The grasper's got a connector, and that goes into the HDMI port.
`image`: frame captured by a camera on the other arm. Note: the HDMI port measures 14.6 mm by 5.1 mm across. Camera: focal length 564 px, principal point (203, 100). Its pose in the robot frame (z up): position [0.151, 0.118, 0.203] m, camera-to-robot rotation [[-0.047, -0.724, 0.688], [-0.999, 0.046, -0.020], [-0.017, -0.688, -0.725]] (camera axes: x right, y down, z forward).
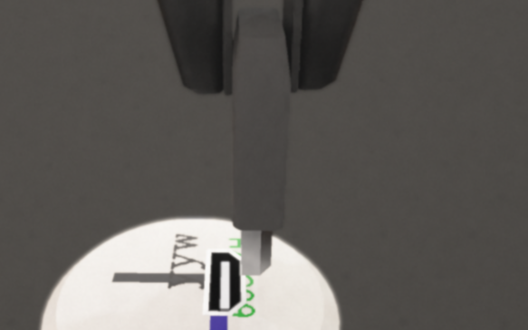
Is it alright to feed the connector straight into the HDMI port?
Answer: Not yet. Tilt the connector's rear end 4 degrees away from the camera, pivoting on its tip. Shift the connector 0.47 cm left. Then slide it straight in.

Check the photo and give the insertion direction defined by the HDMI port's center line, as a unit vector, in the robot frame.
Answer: [-0.42, 0.02, -0.91]

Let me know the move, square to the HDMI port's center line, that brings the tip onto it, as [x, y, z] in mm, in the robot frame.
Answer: [0.0, 4.7, 0.1]

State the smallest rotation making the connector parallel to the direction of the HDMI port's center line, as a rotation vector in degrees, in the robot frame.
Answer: [0, 4, 0]
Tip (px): (254, 245)
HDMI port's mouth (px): (225, 279)
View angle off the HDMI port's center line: 51 degrees
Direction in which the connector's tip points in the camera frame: [0.02, 0.90, 0.44]
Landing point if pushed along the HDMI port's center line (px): (254, 278)
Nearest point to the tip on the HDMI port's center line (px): (225, 246)
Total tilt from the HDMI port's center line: 4 degrees
